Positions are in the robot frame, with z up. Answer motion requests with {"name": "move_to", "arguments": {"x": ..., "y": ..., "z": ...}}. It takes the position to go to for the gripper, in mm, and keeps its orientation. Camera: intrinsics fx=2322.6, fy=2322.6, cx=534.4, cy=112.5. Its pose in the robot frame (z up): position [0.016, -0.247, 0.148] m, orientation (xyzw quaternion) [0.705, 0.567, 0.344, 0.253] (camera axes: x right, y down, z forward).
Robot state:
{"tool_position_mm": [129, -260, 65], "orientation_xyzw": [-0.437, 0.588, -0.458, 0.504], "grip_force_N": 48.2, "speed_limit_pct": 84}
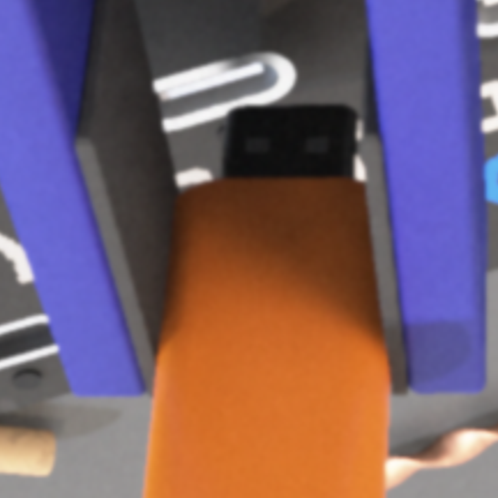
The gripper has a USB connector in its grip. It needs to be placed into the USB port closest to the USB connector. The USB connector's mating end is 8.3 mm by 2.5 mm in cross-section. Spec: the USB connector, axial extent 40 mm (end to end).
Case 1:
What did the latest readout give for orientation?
[-0.437, 0.588, -0.458, 0.504]

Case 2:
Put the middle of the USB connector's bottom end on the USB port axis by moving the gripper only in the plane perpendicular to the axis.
{"name": "move_to", "arguments": {"x": 129, "y": -265, "z": 65}}
